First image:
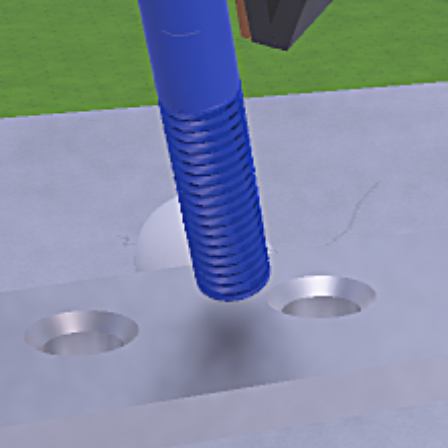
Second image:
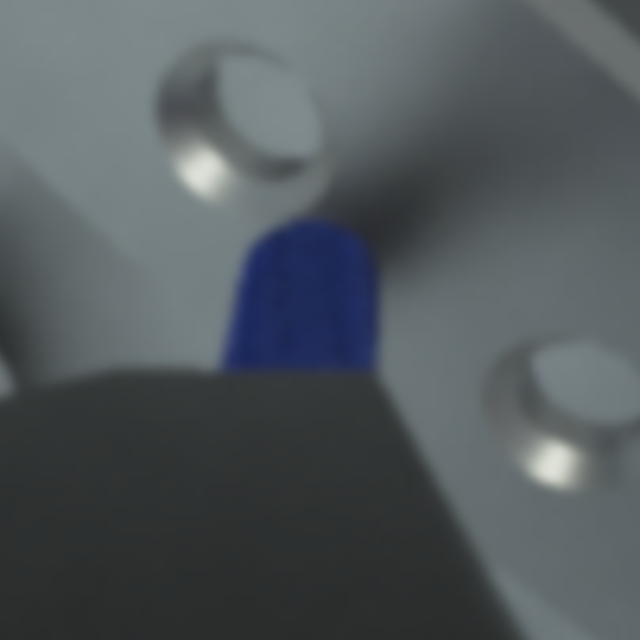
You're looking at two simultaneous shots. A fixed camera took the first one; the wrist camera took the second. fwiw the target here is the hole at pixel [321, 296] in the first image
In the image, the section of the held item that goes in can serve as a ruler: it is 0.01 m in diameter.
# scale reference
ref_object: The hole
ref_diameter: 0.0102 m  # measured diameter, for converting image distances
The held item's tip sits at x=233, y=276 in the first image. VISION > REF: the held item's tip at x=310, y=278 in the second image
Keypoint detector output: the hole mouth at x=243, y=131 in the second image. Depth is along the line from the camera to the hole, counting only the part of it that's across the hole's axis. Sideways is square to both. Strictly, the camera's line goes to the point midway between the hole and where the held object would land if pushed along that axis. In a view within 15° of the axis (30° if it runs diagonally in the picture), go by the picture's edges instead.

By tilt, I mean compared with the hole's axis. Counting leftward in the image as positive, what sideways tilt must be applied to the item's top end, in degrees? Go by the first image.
-6°
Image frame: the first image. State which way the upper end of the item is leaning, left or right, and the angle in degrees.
Left, 6 degrees
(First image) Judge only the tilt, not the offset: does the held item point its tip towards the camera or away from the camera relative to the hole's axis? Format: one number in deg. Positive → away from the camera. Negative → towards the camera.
+21
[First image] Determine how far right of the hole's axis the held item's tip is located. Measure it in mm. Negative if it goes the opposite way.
-11.1
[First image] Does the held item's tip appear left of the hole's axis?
yes
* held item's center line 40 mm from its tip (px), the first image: x=184, y=10
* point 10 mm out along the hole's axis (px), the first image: x=320, y=221
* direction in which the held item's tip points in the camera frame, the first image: [0.12, 0.61, 0.79]
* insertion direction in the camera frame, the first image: [0.02, 0.86, 0.51]
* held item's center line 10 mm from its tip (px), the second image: x=302, y=345
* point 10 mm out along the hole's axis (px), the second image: x=176, y=197
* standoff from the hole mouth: 2.9 mm
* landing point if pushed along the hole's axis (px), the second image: x=327, y=258
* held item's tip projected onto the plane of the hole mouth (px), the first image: x=234, y=297
